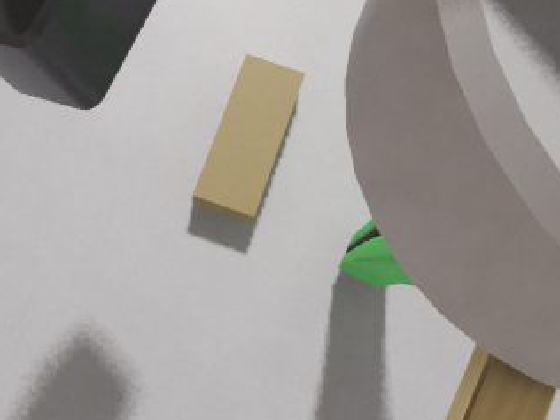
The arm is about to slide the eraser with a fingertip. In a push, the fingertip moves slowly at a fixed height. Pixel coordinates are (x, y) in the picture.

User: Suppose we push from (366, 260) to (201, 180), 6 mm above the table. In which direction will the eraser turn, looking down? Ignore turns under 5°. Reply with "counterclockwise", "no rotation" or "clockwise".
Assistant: clockwise
